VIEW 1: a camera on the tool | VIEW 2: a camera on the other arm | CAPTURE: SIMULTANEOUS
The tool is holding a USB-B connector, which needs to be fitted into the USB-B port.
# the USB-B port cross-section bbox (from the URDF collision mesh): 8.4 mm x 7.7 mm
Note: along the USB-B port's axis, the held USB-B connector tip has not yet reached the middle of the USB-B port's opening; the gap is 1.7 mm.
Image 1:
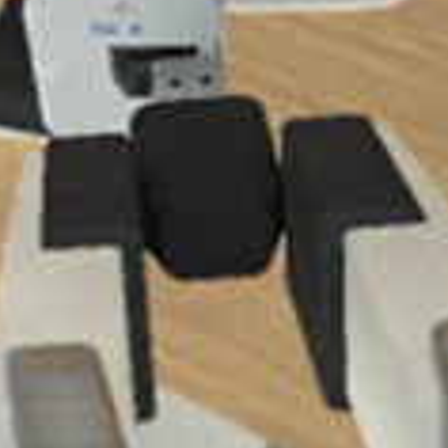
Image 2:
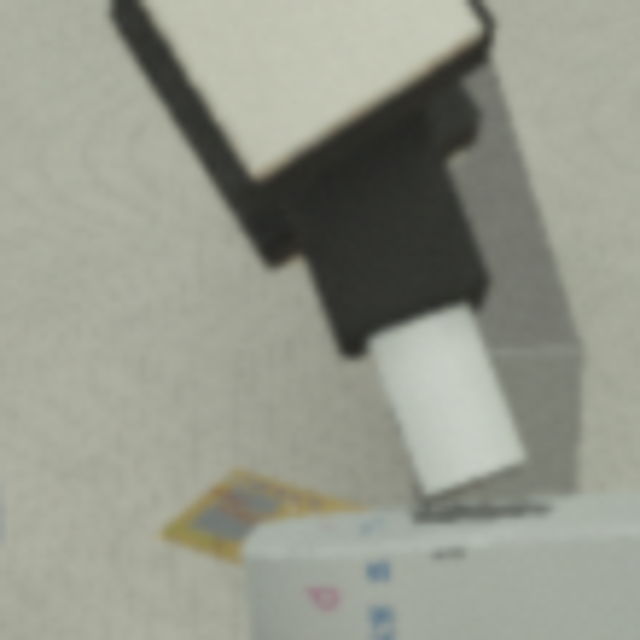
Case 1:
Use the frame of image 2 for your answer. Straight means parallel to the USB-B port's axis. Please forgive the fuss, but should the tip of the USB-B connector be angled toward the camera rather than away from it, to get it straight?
No

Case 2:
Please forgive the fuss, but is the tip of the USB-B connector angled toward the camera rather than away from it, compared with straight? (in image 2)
Yes

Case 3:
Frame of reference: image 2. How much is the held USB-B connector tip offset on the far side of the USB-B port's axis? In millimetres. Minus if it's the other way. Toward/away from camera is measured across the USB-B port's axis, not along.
+4.0

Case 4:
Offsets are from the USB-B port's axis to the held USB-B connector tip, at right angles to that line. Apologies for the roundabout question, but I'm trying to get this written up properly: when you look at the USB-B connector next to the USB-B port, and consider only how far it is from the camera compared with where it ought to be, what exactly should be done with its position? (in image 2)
Move it closer to the camera
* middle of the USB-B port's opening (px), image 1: [154, 72]
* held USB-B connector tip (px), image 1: [187, 83]
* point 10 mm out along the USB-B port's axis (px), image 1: [149, 136]
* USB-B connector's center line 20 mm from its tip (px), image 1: [205, 180]
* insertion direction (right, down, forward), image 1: [0.14, -0.75, 0.65]
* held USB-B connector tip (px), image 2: [475, 483]
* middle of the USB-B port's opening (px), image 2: [481, 512]
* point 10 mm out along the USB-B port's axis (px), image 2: [471, 366]
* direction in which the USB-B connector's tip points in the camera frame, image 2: [0.35, 0.94, -0.05]
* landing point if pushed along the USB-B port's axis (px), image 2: [477, 507]
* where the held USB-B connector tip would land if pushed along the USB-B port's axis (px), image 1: [188, 72]
